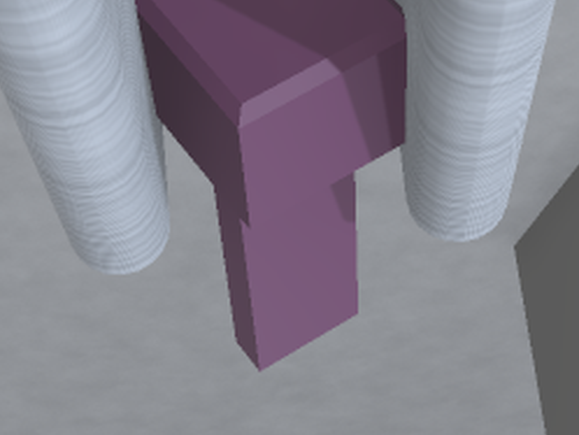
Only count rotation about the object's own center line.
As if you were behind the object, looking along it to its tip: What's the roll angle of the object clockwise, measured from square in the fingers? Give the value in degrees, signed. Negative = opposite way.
-29
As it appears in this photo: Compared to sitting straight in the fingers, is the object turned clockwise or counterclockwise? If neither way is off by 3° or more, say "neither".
Counterclockwise
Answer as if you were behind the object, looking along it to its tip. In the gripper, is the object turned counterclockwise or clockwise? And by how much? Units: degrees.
Counterclockwise, 29°
